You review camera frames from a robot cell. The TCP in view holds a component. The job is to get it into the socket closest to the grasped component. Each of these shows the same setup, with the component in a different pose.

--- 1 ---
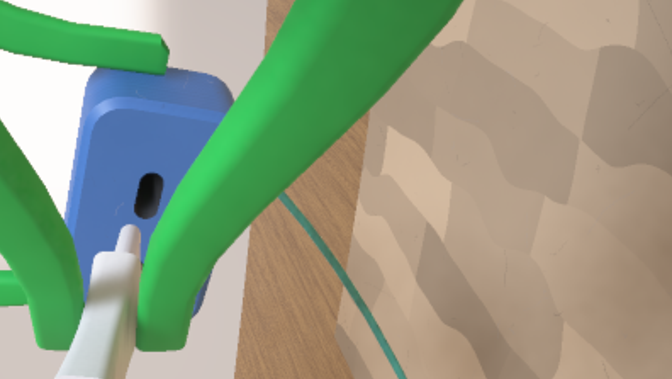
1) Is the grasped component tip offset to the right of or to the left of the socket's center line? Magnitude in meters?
Left, 0.0039 m
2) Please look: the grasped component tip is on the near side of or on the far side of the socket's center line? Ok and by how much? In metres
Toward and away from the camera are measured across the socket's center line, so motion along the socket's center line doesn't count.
Far side, 0.0046 m

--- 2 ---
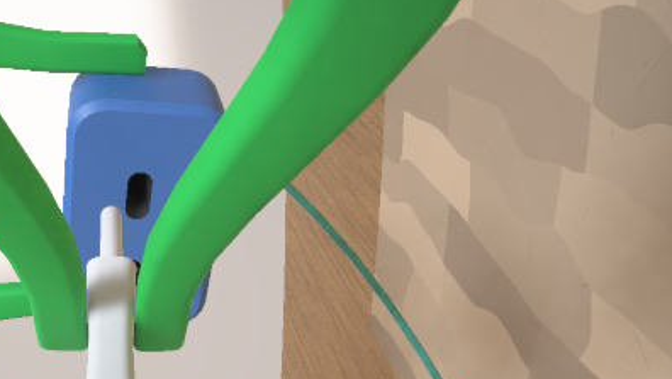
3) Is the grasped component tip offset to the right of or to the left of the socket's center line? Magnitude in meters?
Left, 0.0051 m
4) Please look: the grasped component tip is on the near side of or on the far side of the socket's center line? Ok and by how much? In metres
Far side, 0.0001 m

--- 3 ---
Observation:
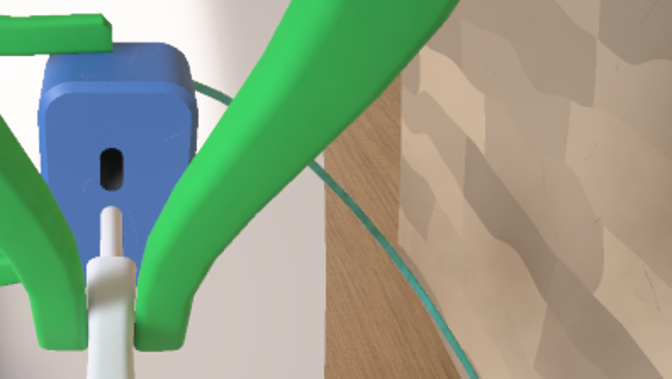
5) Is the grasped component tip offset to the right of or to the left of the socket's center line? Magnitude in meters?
0.0000 m
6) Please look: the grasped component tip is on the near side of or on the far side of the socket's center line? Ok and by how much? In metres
0.0000 m
